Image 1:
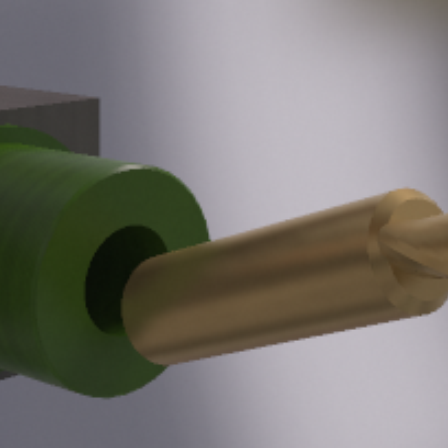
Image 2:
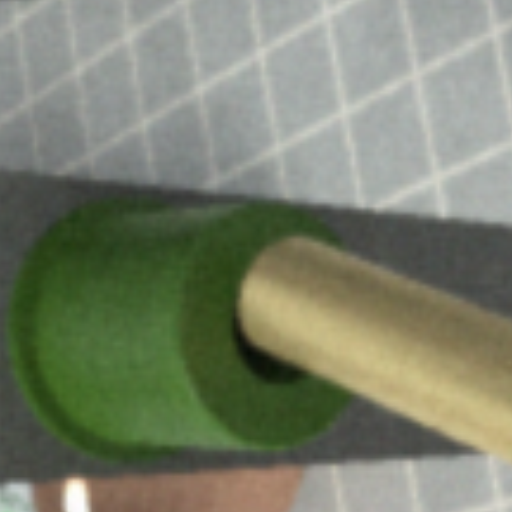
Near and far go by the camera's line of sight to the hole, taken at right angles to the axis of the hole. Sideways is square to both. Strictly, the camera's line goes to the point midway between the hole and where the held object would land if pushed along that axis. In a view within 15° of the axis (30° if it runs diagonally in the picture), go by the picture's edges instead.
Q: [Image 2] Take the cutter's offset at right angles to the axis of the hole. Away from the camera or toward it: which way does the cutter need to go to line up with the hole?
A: away

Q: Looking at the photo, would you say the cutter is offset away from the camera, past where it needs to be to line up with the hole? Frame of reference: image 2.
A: No

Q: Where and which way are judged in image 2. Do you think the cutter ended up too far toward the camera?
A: Yes

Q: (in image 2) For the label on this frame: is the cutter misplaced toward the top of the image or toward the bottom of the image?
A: Top

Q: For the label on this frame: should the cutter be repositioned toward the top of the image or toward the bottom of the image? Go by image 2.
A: Bottom

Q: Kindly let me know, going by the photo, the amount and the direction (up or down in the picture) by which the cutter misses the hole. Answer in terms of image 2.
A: Up, 3.4 mm

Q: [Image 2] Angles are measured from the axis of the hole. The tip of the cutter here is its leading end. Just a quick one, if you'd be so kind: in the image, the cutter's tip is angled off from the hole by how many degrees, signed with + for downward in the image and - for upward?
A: -18°

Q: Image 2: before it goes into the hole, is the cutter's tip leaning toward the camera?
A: yes

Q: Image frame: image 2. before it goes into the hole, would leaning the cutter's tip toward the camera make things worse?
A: yes
